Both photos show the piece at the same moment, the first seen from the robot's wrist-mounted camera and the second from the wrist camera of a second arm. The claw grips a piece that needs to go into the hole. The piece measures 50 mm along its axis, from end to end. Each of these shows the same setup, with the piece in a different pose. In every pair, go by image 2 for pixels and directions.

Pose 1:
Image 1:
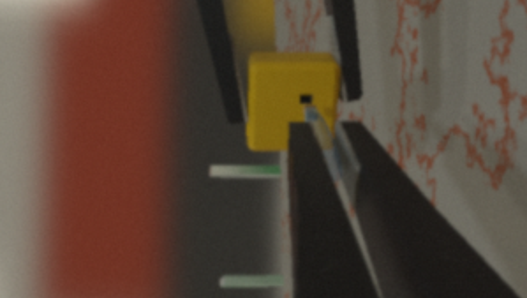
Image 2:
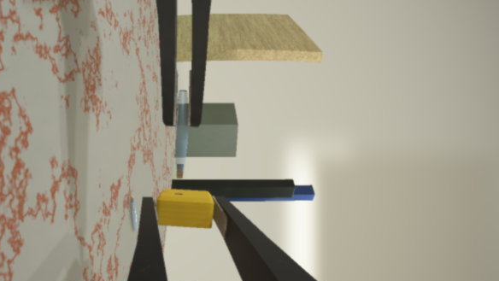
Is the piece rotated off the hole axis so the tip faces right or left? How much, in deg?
0 deg
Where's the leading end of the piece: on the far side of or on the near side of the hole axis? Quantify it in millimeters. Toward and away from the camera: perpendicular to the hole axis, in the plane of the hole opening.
0.0 mm
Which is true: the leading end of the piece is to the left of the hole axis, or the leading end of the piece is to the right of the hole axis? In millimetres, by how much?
0.0 mm
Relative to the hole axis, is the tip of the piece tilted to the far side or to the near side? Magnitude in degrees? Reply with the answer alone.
0 deg

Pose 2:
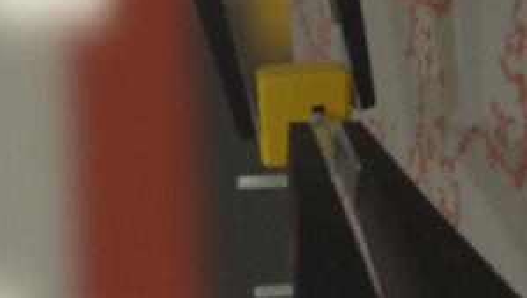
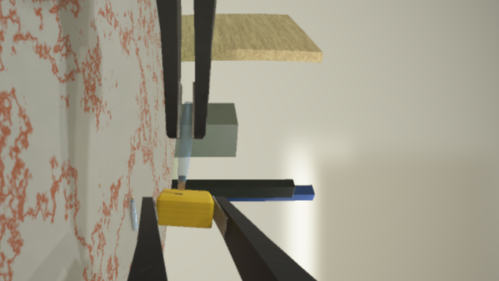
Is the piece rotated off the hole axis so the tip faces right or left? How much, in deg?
3 deg left
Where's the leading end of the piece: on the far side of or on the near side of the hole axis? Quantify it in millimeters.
0.8 mm to the far side
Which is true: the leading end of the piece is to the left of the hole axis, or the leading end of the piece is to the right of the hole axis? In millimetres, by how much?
1.2 mm right
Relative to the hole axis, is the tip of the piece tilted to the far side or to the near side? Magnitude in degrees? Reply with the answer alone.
4 deg to the far side

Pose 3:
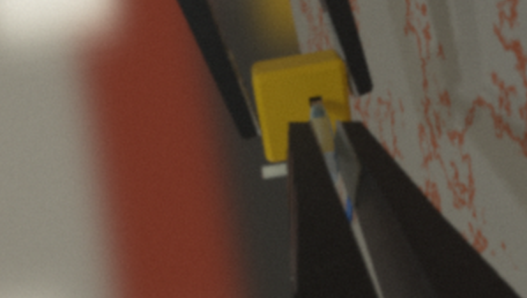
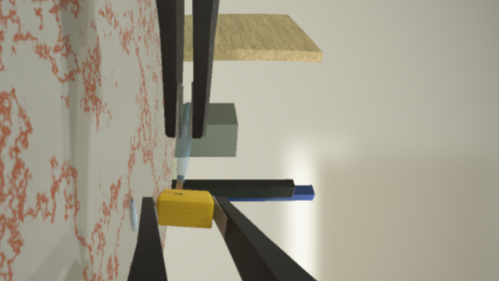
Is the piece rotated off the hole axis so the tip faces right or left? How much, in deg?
5 deg left
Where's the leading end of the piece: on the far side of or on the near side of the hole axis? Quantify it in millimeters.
0.0 mm
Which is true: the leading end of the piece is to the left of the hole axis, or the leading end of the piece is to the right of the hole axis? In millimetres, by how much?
0.0 mm
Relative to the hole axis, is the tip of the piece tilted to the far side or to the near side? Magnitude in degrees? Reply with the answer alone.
2 deg to the near side
